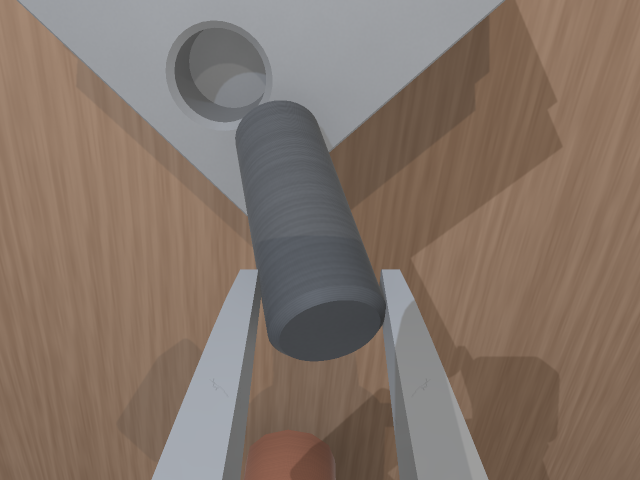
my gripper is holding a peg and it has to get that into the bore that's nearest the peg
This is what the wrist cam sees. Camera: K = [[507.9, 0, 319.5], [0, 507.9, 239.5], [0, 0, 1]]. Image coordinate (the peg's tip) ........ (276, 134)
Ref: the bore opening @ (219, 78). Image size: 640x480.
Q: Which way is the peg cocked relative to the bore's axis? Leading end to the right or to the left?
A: Left

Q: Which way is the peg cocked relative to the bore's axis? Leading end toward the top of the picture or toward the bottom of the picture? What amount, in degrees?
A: 17.9 degrees up

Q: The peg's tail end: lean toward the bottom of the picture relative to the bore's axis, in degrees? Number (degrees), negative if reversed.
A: 17.9

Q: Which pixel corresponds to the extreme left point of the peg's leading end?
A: (241, 138)

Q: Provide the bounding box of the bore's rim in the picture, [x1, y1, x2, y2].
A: [172, 28, 265, 123]

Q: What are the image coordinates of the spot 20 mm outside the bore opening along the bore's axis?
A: (205, 92)

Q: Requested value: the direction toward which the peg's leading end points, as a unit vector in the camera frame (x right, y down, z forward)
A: [-0.21, -0.70, 0.68]

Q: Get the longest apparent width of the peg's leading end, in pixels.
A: 70

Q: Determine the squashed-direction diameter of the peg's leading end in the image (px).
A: 59

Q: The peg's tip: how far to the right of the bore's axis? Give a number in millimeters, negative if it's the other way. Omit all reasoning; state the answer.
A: 16.3

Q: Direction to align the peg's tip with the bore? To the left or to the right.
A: Left

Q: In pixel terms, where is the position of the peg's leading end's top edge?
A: (277, 103)

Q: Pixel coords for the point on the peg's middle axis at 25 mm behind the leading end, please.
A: (291, 189)

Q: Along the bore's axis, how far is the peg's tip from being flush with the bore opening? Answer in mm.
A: Unclear from nearly end-on: probably 0 to 15 mm. A look from the side would help.

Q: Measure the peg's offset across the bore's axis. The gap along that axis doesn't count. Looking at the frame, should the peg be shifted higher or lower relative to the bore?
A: Higher

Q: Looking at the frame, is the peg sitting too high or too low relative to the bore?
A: Too low

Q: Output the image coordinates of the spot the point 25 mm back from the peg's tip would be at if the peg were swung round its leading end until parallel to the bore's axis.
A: (269, 163)

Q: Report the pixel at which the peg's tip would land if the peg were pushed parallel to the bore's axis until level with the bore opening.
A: (278, 129)
